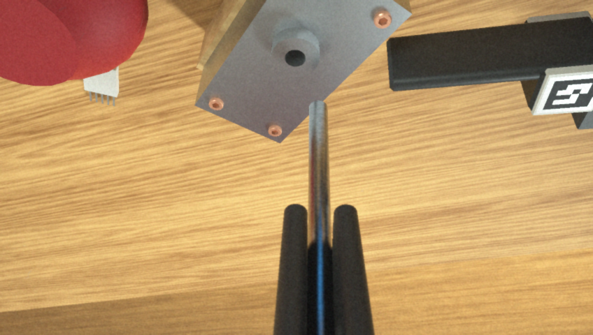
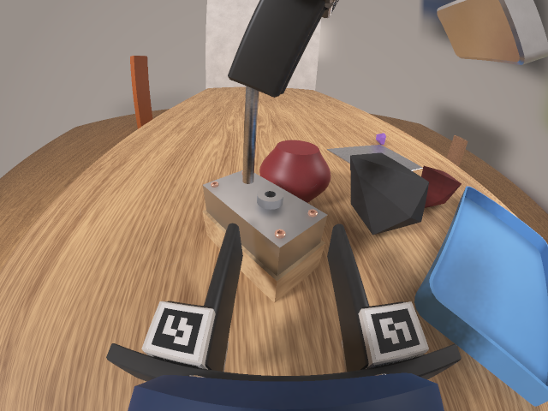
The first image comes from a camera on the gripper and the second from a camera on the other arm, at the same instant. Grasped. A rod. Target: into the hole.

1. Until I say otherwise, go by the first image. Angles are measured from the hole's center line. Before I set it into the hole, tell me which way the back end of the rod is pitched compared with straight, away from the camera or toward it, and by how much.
Toward the camera by 2°
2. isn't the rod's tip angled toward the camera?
no
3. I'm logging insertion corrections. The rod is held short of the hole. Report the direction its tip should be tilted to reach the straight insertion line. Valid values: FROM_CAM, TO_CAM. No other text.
TO_CAM
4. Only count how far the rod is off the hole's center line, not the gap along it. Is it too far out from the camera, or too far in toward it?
Too far out from the camera, 10 mm.
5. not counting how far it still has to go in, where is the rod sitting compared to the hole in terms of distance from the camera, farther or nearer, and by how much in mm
farther, 10 mm
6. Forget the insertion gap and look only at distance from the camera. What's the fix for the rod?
Move it toward the camera.
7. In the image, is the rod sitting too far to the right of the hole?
Yes
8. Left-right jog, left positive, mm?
7 mm
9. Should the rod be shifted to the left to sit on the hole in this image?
Yes
